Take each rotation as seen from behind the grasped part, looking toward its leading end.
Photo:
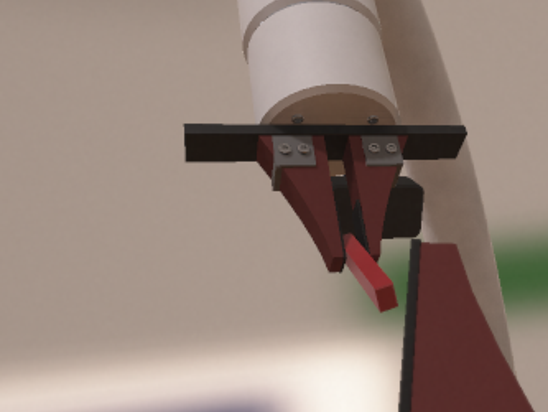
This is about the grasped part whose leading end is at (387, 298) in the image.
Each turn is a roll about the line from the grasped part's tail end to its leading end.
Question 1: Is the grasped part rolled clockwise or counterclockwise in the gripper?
clockwise

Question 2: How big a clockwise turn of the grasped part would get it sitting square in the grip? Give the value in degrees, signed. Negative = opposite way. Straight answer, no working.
-14.7
